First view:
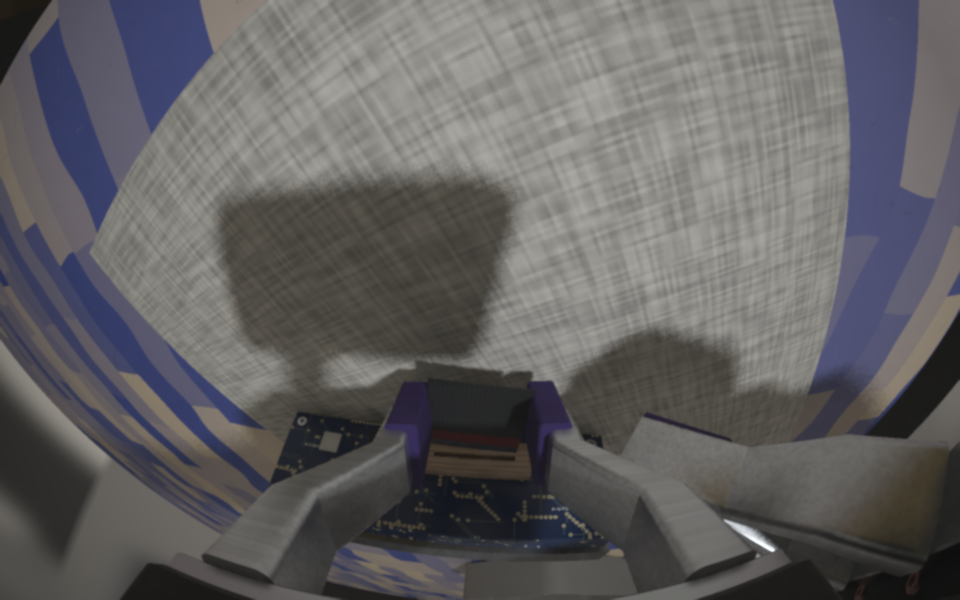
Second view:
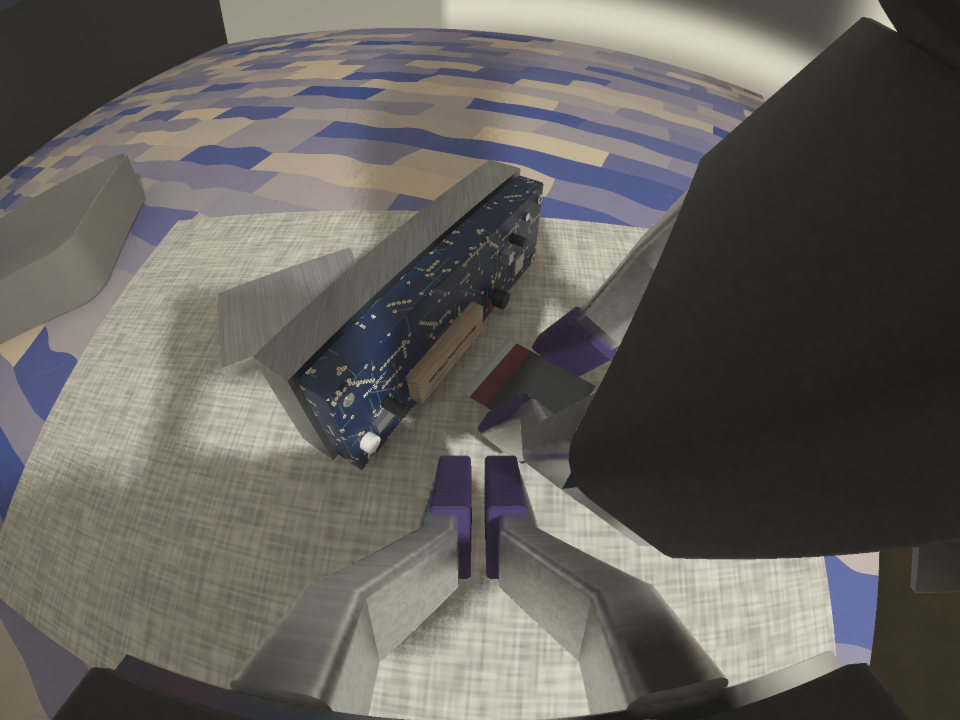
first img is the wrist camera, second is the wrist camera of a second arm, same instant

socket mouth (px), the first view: (474, 456)
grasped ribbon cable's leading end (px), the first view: (473, 448)
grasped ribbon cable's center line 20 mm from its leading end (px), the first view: (477, 417)
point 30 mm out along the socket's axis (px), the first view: (473, 413)
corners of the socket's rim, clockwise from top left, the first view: (434, 451), (515, 456), (515, 460), (433, 455)
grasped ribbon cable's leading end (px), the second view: (484, 363)
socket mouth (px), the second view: (453, 353)
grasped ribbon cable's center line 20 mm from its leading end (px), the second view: (534, 391)
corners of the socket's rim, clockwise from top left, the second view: (475, 325), (475, 328), (429, 383), (429, 381)
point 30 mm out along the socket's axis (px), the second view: (527, 389)
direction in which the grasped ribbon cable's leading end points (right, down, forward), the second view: [-0.82, -0.46, 0.35]
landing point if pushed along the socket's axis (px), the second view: (452, 348)
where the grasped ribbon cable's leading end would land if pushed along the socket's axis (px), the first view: (474, 464)
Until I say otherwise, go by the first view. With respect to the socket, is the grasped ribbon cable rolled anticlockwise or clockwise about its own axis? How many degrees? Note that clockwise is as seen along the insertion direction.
1° clockwise
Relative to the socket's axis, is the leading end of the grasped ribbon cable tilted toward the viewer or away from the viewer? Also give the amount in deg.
1° away
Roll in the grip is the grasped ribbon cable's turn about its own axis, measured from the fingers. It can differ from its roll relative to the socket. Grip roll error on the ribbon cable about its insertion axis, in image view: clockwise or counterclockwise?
clockwise
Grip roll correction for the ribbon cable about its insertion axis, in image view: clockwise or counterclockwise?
counterclockwise
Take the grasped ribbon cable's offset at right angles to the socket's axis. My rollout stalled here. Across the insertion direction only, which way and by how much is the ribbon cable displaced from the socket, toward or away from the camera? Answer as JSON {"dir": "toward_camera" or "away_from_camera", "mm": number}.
{"dir": "toward_camera", "mm": 3.4}
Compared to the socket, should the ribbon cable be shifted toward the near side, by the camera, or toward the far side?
Toward the far side, 3.4 mm.
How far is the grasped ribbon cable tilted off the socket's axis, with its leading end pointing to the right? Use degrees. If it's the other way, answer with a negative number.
-4
